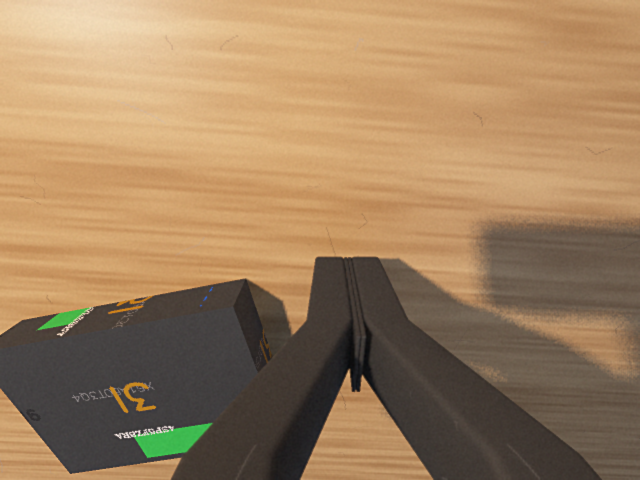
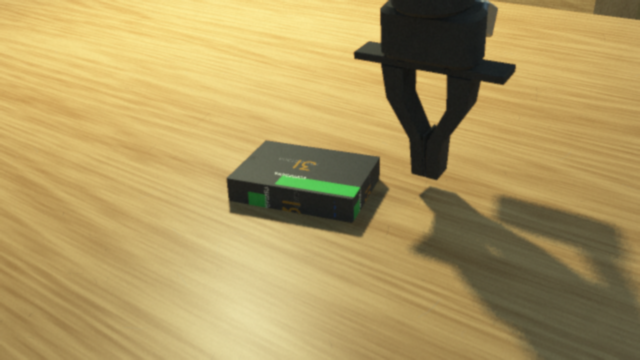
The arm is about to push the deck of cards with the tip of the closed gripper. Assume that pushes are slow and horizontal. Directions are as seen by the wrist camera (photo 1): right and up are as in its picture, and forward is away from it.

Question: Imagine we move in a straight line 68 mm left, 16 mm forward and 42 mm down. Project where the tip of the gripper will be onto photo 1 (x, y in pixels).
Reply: (170, 379)

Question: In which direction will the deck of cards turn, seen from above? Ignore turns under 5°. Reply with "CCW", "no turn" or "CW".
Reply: no turn
